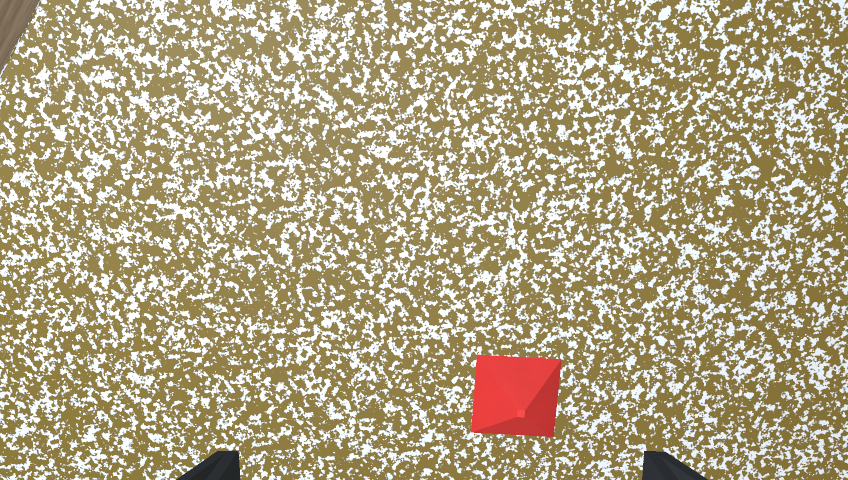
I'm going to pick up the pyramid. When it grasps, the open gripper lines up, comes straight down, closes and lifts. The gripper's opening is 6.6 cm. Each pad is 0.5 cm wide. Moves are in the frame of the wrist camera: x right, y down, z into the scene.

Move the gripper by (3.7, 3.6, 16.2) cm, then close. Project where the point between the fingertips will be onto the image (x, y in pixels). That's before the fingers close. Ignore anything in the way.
(518, 410)

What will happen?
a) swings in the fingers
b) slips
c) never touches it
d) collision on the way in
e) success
b

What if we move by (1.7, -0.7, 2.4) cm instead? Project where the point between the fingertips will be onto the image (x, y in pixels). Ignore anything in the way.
(522, 389)

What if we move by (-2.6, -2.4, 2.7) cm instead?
(312, 304)
